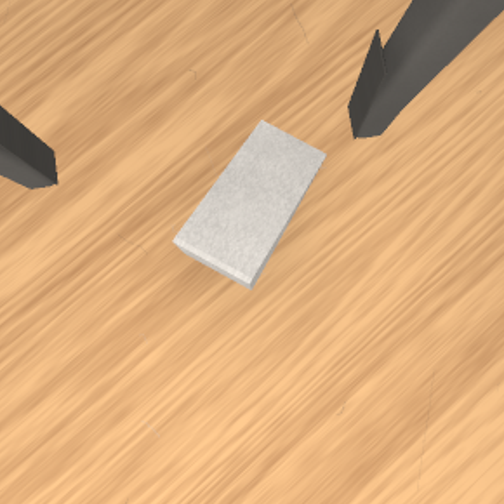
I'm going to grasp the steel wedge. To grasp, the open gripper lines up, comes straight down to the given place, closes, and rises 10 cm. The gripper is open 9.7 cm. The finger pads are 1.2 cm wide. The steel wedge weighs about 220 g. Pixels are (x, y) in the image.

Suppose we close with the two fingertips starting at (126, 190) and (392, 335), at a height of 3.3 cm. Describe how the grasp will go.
The fingers miss it, and close on air.
